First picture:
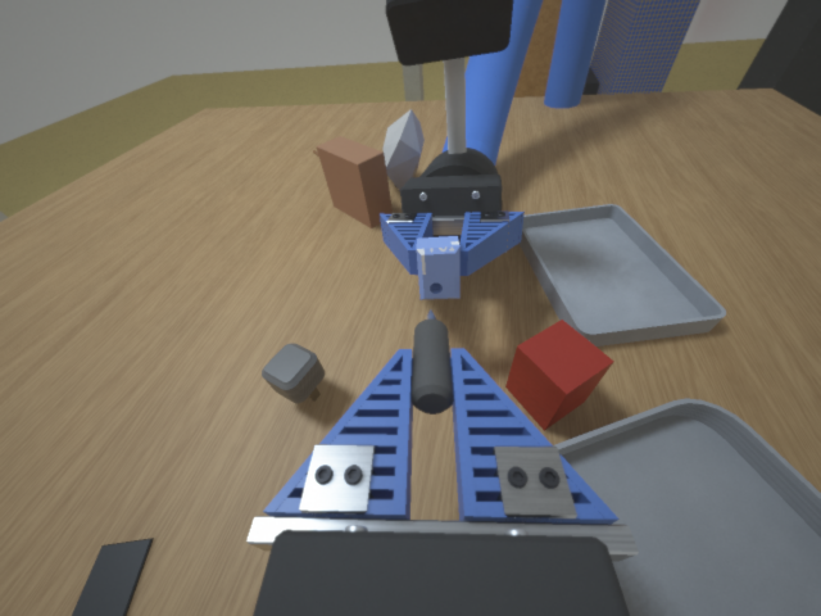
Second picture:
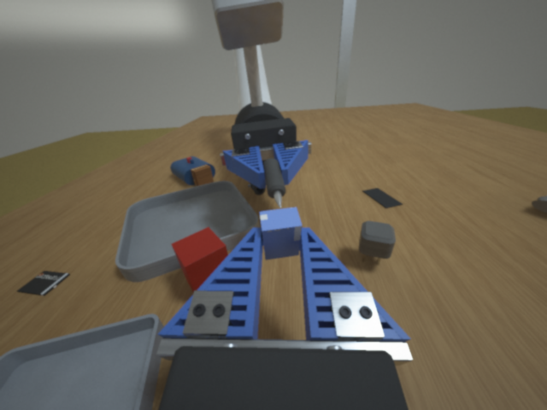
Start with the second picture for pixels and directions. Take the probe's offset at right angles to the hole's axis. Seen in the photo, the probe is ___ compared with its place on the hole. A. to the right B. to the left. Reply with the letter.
A
